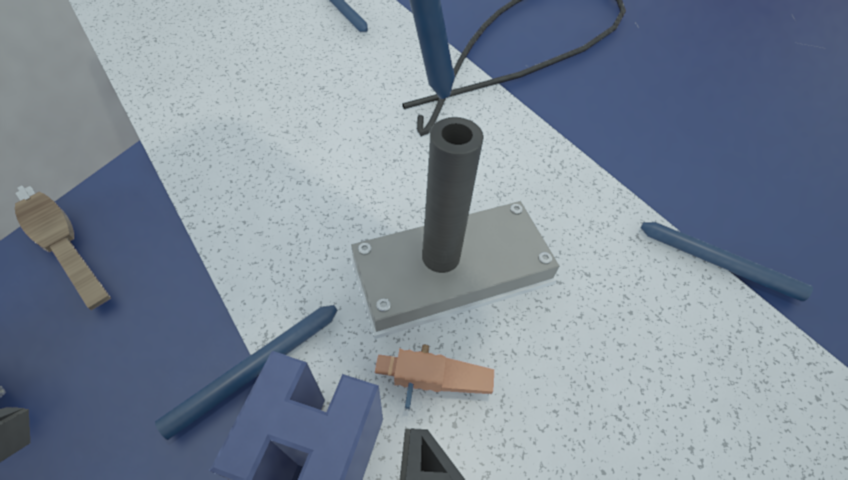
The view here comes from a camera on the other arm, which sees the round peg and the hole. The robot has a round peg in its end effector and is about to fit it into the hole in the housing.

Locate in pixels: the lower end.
(444, 96)

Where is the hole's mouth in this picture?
(457, 133)

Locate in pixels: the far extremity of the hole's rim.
(458, 123)

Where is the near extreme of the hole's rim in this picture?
(456, 144)

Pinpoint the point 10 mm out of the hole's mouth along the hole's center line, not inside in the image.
(460, 109)

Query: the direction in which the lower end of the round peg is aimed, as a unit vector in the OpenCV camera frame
[0.22, 0.75, 0.63]

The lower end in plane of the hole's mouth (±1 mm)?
No

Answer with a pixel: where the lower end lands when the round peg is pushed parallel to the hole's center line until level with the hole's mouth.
(443, 114)

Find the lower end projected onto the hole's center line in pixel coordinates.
(459, 116)

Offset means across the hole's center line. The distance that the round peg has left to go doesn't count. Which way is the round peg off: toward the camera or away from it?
Away from the camera, 9.2 mm.

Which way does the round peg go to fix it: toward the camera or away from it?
Toward the camera, 9.2 mm.

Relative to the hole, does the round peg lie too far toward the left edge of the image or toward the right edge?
It lies too far toward the left edge.

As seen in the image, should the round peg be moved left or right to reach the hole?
Right

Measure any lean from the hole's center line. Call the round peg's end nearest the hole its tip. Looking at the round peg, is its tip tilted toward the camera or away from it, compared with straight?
toward

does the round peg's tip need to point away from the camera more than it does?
yes

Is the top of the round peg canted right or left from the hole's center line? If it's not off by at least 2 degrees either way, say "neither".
Left

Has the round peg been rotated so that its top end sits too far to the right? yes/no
no
